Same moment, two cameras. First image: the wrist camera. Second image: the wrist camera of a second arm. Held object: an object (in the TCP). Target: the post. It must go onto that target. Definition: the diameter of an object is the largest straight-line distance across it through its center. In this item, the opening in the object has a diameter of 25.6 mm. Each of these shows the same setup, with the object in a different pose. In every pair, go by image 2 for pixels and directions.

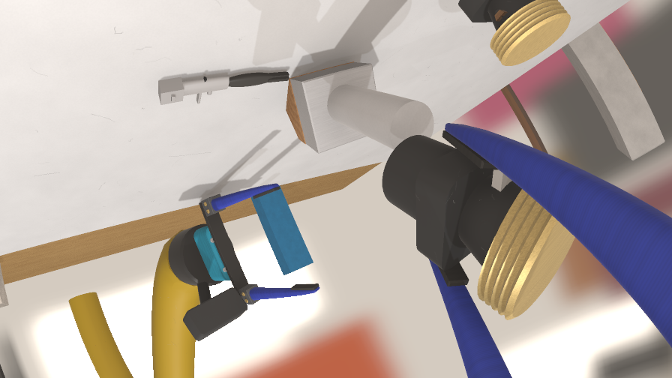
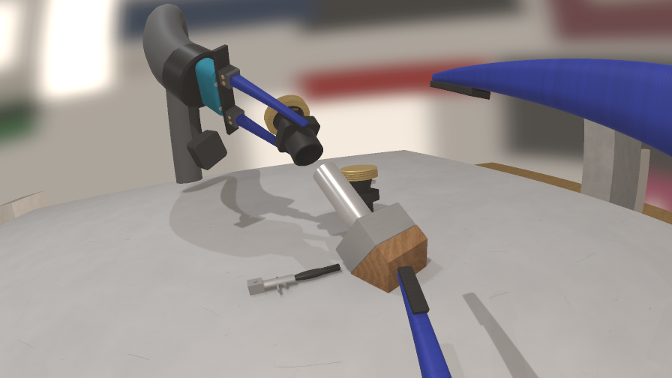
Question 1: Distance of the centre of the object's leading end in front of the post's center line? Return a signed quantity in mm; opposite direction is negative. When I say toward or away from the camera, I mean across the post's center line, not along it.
16.1

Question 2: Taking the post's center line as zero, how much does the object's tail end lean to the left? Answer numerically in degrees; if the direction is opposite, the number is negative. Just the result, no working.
-6

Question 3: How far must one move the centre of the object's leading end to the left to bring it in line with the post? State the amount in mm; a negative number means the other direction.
-3.0

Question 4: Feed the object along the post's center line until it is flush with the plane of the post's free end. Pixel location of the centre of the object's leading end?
(316, 165)

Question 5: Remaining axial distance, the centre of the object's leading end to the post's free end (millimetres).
13.6 mm

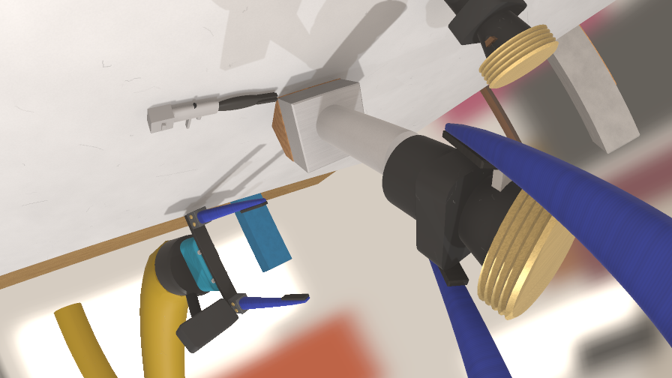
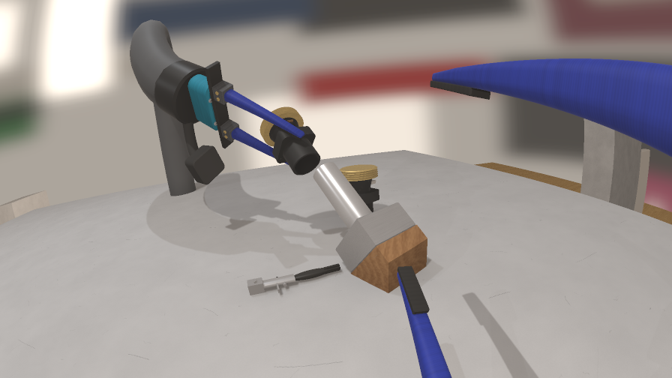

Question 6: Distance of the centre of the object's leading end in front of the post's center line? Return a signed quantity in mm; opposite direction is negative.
3.9

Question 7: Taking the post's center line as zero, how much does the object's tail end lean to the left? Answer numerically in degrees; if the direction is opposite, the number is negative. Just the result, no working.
-1

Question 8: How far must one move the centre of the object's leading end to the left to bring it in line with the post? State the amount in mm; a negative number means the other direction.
-9.4

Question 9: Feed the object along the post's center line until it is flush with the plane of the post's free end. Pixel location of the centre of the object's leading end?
(314, 175)

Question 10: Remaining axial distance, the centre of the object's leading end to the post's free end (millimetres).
14.7 mm

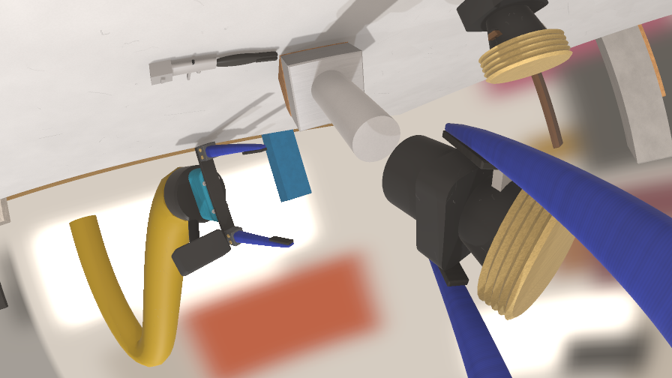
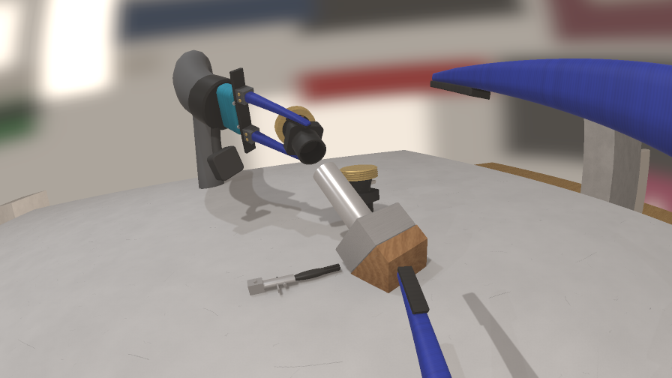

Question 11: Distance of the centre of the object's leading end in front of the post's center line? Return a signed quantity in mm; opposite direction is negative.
-1.7

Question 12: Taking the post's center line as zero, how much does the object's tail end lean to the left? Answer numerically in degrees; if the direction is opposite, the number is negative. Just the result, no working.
-2

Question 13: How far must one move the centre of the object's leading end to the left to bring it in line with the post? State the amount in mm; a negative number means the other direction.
1.4

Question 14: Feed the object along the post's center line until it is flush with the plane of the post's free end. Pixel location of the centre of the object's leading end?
(326, 171)

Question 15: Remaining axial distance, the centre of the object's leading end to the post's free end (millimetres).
25.9 mm

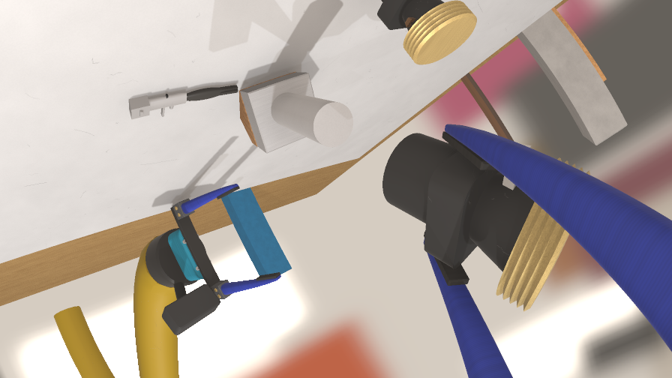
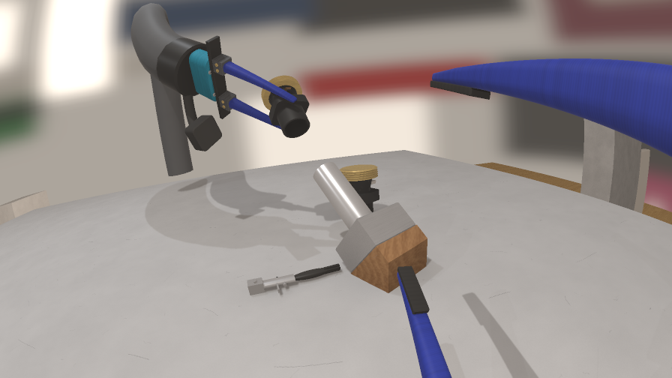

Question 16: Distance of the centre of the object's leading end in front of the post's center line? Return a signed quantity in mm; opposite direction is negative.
6.1

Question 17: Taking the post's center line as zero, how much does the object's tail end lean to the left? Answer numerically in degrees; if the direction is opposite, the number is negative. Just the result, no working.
-10

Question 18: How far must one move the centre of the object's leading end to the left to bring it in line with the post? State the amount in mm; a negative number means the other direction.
3.1

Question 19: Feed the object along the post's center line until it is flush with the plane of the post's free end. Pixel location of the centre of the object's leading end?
(325, 166)

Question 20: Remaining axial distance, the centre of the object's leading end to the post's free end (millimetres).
56.1 mm

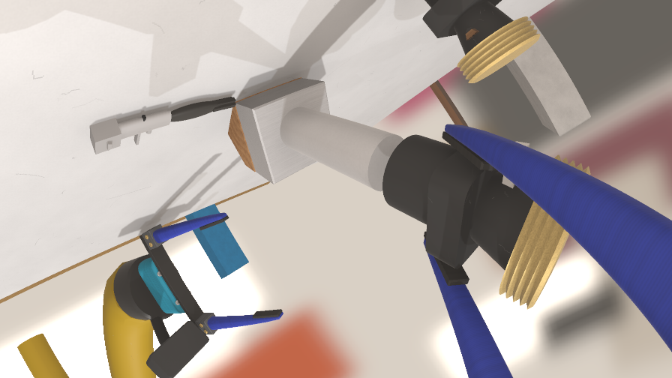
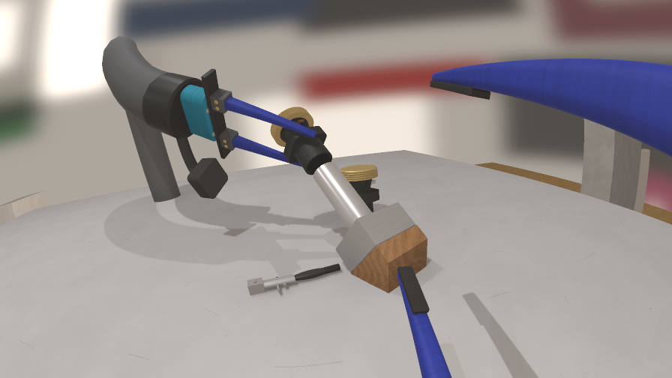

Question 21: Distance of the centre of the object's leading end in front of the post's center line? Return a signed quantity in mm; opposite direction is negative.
0.1

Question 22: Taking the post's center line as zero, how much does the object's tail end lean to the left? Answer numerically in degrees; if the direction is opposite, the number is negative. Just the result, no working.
0

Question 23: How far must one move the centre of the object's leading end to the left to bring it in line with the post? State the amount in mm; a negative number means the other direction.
0.1

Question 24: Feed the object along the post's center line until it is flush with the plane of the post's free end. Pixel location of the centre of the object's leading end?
(324, 171)

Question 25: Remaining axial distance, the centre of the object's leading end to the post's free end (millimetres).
9.6 mm

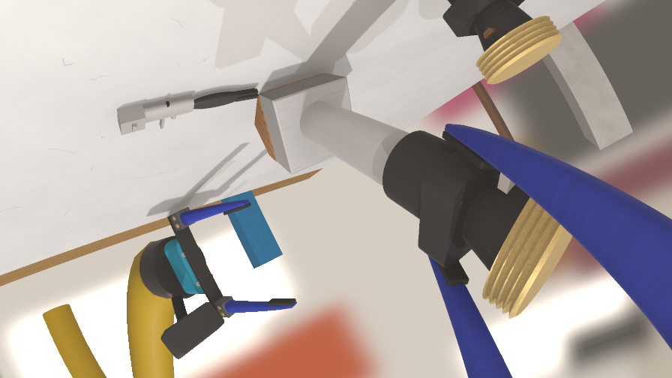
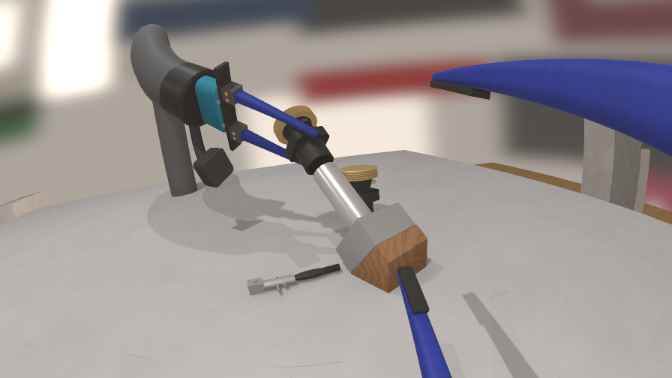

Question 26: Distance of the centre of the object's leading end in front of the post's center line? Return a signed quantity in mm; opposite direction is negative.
-0.1

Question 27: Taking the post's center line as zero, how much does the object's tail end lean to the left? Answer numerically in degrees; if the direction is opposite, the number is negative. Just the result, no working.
-4

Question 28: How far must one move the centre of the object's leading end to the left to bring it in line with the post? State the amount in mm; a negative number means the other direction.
0.2

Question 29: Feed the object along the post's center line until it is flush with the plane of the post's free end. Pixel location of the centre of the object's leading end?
(324, 171)

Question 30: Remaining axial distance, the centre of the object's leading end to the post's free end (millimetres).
8.3 mm
